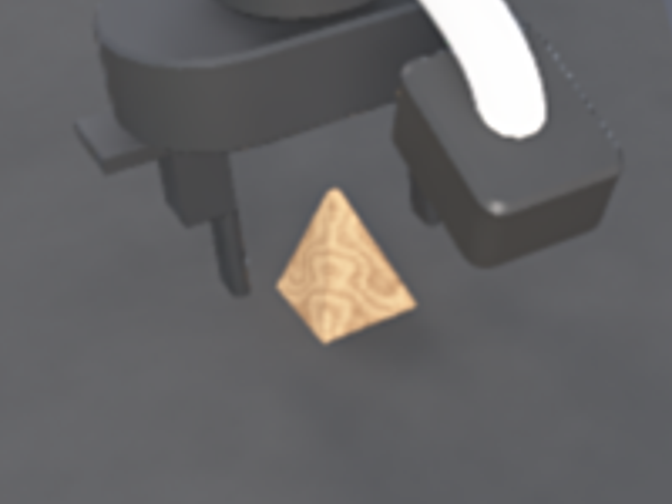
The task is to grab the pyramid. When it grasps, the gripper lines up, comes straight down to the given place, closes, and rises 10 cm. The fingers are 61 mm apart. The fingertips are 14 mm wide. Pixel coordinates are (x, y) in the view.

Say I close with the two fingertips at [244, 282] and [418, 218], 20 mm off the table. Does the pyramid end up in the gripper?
Yes.
